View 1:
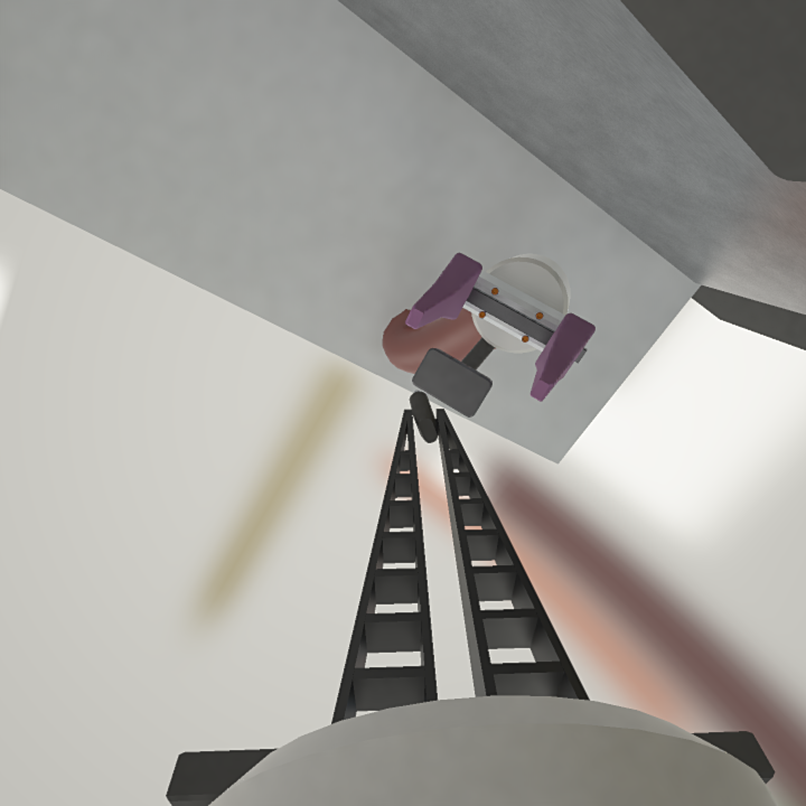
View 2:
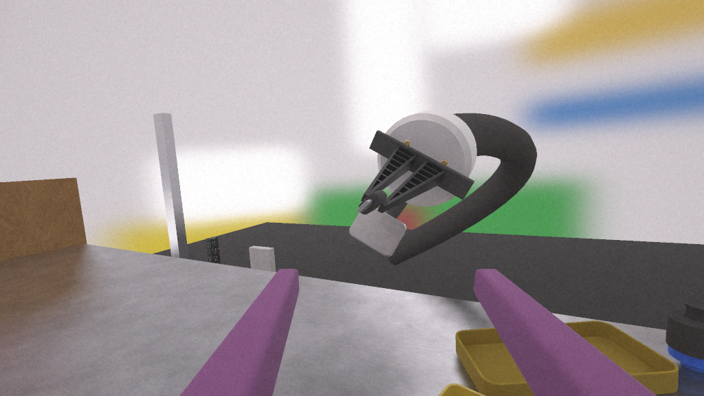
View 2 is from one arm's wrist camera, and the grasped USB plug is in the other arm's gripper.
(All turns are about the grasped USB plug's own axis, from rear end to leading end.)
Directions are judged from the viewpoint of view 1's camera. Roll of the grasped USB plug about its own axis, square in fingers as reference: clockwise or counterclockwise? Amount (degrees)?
counterclockwise, 19°
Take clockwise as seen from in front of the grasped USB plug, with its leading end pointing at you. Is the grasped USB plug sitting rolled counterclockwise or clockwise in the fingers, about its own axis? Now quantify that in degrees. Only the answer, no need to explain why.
clockwise, 19°
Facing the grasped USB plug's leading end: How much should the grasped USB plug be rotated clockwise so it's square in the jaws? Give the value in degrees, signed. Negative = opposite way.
-19
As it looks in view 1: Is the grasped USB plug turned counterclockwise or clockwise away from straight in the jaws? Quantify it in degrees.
counterclockwise, 19°
